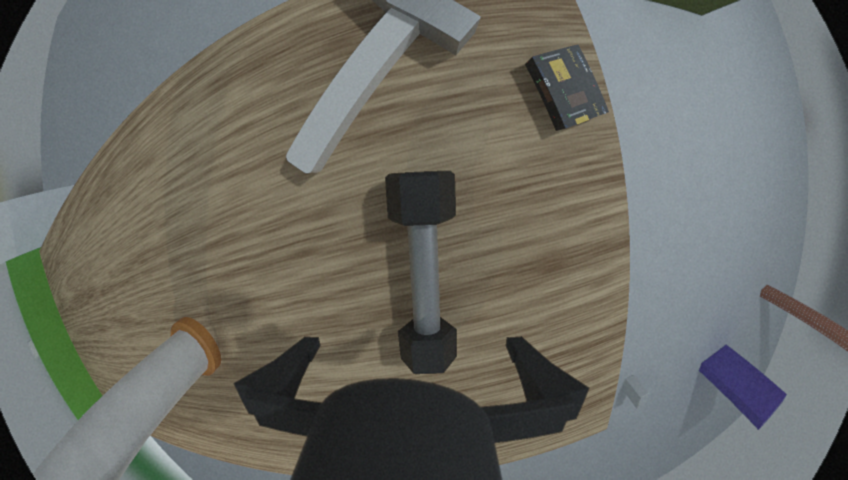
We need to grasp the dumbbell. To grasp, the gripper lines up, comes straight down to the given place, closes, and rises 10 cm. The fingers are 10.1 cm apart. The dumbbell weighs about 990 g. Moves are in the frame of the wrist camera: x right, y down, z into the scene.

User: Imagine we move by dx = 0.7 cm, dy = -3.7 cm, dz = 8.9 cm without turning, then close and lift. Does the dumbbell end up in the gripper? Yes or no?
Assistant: No

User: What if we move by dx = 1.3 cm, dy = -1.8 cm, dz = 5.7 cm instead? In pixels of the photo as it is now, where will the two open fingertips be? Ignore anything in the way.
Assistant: [362, 292] and [502, 289]

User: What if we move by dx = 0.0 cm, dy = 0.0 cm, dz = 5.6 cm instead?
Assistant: [346, 315] and [484, 314]
